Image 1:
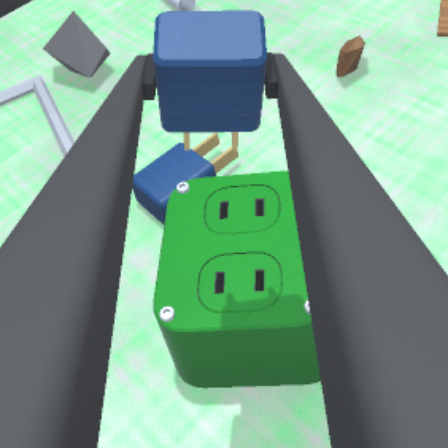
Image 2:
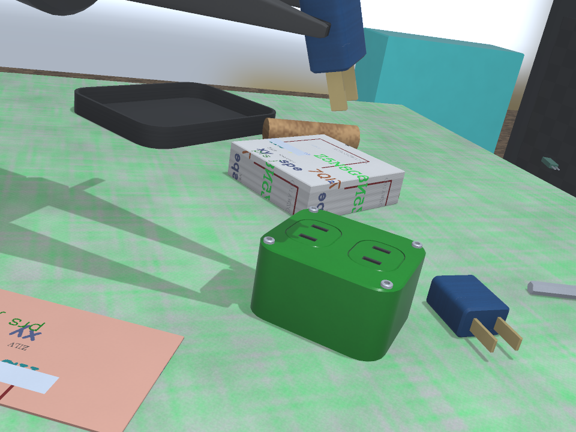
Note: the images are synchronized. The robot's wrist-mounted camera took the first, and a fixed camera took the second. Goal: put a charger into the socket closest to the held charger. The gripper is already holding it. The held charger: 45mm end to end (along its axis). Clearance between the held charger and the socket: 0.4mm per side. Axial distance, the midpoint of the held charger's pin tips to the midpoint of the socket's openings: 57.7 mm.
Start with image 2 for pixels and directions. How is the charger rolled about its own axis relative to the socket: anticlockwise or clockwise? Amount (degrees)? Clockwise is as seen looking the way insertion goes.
anticlockwise, 2°
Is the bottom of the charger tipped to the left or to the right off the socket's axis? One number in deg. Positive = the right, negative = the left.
+19
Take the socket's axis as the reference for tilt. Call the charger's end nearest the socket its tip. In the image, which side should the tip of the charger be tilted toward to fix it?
Left
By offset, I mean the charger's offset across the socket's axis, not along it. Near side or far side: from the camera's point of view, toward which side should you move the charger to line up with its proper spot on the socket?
Far side
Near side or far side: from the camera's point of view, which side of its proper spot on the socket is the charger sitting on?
Near side
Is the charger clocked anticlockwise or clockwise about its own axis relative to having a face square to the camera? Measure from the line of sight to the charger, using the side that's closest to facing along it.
clockwise
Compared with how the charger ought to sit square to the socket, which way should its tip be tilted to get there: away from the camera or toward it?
Toward it
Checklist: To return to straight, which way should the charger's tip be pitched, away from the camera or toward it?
The tip should be pitched 5° toward the camera.
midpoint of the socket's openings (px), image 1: (239, 281)
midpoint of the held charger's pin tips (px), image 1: (210, 140)
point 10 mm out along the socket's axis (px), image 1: (234, 261)
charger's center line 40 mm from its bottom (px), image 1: (209, 48)
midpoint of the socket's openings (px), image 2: (313, 232)
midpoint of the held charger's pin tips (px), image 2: (345, 105)
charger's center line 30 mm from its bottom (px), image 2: (334, 27)
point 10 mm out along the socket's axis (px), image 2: (317, 211)
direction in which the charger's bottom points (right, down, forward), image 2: [0.18, 0.88, 0.43]
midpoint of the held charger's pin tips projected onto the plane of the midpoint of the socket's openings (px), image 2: (319, 236)
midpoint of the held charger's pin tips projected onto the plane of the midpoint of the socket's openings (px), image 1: (243, 272)
